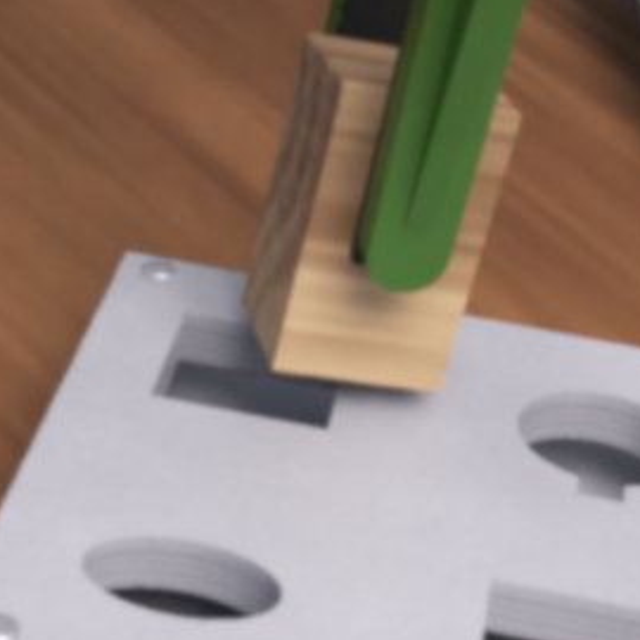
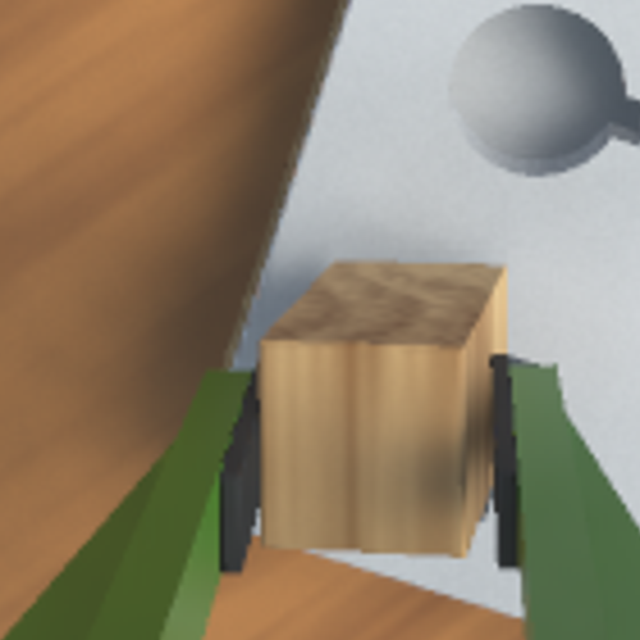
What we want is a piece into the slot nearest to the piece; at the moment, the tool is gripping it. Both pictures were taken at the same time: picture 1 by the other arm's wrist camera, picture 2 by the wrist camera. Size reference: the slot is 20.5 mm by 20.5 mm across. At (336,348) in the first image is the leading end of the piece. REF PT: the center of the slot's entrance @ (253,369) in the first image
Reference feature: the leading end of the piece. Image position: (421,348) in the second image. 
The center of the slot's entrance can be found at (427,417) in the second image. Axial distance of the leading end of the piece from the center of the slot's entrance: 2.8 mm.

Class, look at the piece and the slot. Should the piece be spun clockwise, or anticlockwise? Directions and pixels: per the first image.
clockwise
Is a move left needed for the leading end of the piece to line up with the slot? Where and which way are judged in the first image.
yes
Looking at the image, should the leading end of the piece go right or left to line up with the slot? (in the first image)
left
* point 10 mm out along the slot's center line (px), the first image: (265,292)
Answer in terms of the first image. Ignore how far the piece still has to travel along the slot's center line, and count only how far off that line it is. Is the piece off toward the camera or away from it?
away
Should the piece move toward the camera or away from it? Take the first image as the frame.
toward
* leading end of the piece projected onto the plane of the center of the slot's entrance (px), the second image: (423,338)
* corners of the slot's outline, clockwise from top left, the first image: (184,312), (351,344), (327,429), (150,395)
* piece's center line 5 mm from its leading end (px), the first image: (347,309)
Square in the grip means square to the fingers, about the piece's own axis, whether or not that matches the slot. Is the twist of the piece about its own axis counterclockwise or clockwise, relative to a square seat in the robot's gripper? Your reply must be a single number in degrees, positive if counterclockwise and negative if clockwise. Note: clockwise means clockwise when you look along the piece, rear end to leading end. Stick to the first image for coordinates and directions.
0
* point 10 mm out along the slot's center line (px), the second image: (423,458)
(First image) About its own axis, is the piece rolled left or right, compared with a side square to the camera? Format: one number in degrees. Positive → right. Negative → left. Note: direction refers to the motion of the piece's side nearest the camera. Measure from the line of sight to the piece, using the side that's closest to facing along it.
18
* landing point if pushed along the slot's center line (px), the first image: (333,369)
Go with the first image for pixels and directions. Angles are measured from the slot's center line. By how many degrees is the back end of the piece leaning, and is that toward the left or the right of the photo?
5°, toward the right.
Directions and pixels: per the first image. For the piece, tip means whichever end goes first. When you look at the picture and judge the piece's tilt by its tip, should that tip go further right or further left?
The tip should go further right.
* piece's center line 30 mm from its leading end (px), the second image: (367,438)
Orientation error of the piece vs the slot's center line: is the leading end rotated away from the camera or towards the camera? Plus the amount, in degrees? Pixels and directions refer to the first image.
towards, 8°
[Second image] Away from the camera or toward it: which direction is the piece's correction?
Away from the camera.
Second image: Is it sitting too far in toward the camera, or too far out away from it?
Too far in toward the camera
